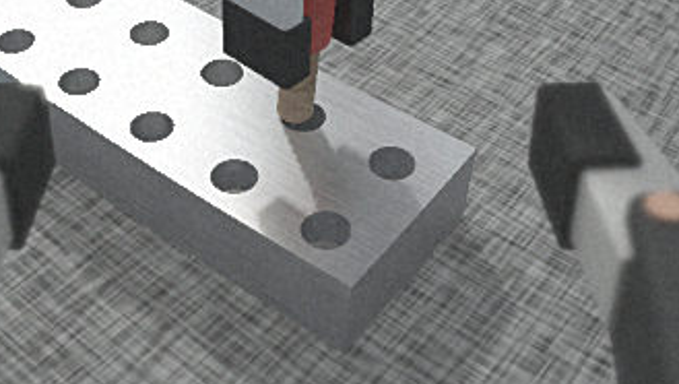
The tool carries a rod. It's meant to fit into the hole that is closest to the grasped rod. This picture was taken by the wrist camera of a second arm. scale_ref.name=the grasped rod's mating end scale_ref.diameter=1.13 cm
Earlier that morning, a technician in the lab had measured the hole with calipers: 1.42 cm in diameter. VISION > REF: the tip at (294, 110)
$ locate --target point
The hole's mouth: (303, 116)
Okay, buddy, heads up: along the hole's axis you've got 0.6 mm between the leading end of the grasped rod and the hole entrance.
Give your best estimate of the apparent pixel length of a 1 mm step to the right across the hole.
3.3

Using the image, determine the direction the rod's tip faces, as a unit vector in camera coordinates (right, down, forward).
[-0.07, 0.78, 0.63]

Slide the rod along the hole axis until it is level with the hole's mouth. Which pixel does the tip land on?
(294, 112)

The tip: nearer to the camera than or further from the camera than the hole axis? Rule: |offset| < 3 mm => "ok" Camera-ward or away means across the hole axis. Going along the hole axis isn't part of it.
ok

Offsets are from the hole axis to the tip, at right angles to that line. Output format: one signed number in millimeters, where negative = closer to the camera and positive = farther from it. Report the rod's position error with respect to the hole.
2

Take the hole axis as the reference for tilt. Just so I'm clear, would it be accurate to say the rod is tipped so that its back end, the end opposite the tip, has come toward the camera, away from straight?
Yes

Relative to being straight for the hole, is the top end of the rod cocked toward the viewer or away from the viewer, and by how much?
Toward the viewer, 4°

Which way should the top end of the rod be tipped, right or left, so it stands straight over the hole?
It should be tipped left.

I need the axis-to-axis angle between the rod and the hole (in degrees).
5
